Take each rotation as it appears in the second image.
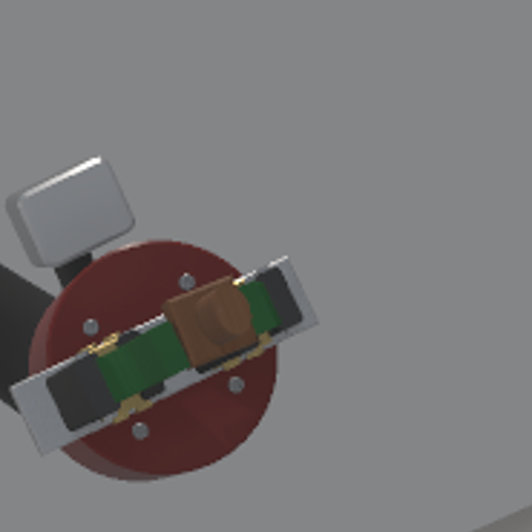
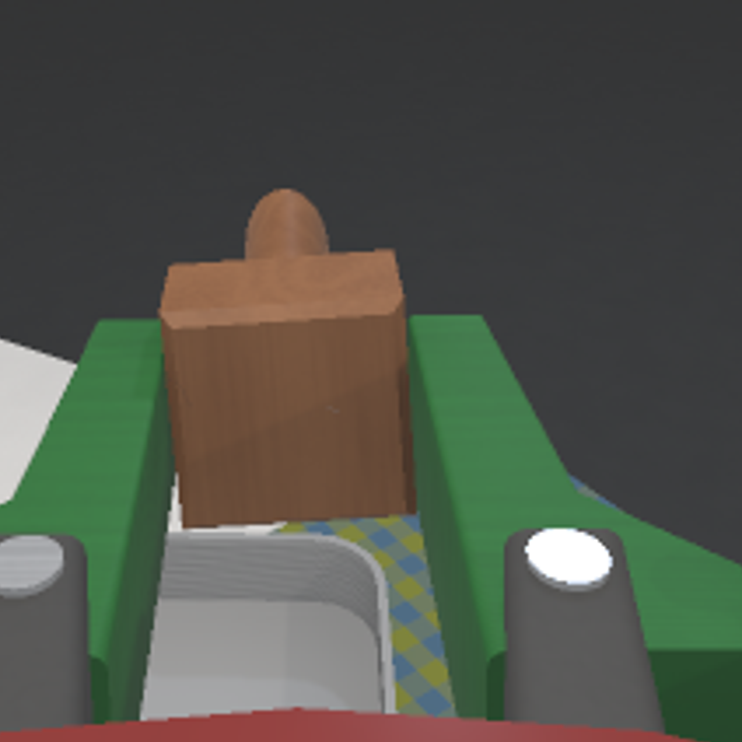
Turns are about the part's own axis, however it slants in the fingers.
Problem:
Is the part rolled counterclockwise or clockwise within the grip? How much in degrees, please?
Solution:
Counterclockwise, 3°
